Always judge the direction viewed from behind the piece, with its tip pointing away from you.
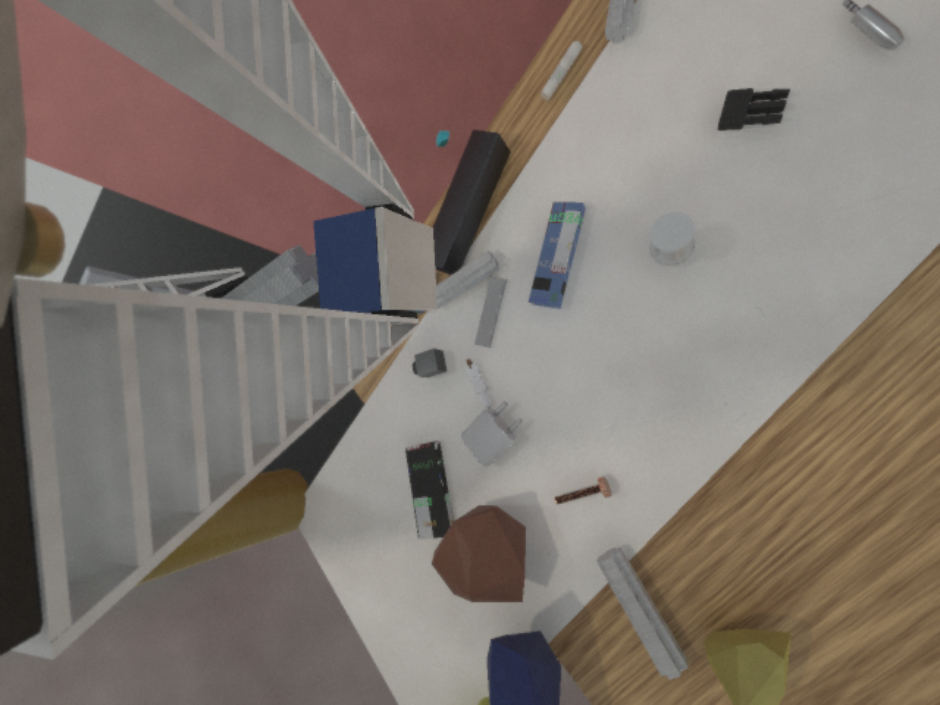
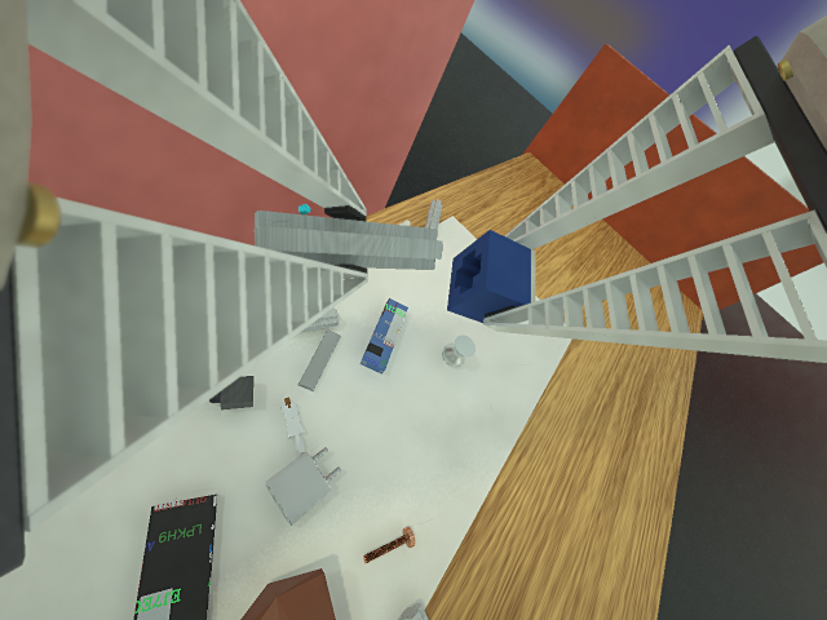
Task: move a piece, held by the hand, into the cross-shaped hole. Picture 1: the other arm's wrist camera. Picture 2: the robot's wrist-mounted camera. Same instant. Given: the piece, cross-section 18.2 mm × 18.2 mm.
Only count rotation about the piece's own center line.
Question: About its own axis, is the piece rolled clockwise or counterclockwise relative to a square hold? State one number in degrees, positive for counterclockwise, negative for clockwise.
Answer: -11
